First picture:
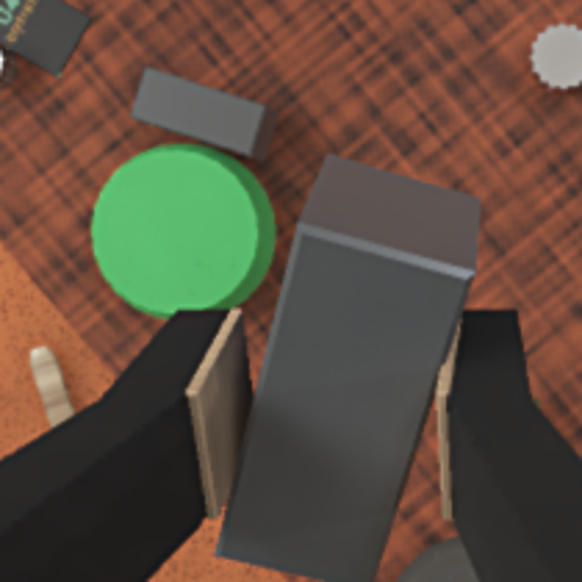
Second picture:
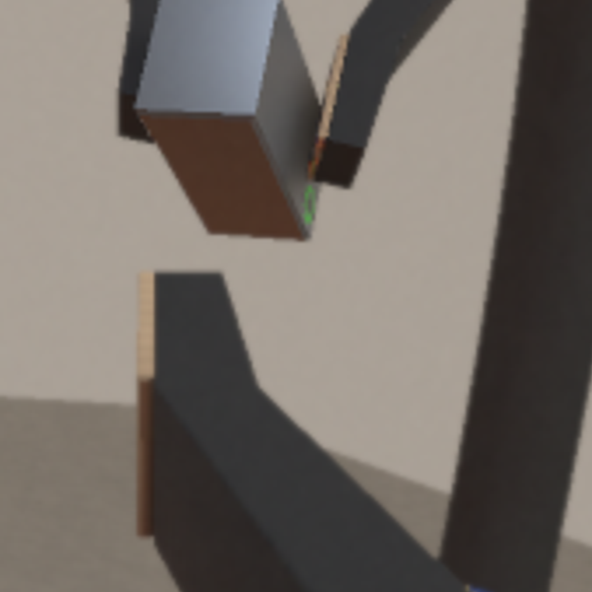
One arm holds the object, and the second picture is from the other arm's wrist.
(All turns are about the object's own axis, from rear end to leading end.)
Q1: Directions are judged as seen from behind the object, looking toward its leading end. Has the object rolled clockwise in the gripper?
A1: Yes

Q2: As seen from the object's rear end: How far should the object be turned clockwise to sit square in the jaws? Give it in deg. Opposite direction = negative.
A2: -18.2

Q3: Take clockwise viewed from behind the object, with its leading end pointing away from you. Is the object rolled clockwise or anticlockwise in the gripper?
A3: Clockwise
